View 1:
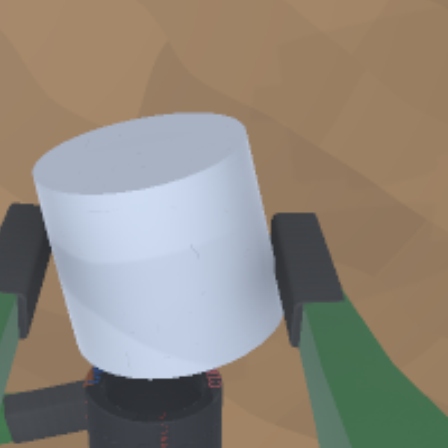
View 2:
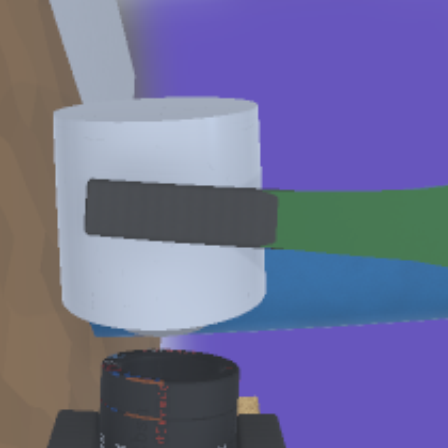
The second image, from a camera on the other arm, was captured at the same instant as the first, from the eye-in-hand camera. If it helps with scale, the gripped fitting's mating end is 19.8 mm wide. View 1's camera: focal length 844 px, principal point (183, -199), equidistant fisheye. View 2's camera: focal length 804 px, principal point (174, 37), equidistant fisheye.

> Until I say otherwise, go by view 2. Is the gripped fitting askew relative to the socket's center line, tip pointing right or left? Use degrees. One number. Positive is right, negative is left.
5
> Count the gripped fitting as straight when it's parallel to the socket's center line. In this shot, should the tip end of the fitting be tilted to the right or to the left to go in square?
It should be tilted to the left.
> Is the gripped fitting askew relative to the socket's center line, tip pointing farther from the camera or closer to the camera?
Farther
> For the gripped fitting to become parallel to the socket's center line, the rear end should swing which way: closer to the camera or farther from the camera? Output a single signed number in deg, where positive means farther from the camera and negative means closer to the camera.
10
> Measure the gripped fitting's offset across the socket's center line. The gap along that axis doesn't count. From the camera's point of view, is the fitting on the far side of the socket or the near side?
The far side
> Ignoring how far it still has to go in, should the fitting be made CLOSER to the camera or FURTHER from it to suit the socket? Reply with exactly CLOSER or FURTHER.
CLOSER
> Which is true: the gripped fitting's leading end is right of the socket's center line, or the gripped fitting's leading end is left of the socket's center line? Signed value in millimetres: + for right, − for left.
-1.5
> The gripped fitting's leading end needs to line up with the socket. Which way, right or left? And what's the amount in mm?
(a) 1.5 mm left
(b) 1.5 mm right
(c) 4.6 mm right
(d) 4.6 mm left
b
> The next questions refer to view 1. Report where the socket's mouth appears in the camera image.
(153, 381)
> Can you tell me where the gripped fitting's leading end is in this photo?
(186, 343)
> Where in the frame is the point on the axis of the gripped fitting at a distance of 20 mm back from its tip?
(165, 261)
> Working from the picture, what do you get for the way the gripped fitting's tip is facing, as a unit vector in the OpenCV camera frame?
[0.20, 0.98, -0.06]
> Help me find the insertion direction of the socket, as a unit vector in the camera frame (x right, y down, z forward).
[0.01, 1.00, -0.02]
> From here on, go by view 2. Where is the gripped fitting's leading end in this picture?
(165, 319)
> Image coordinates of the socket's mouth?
(170, 364)
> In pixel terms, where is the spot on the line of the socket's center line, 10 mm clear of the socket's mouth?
(172, 316)
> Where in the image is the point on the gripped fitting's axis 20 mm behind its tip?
(160, 227)
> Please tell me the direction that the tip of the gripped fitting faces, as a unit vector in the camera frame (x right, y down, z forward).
[0.04, 1.00, 0.03]
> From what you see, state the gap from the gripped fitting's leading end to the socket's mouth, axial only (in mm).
7.9
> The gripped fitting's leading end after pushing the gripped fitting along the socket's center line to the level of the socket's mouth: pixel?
(163, 355)
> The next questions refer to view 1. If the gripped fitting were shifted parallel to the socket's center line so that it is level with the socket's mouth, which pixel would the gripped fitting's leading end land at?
(186, 372)
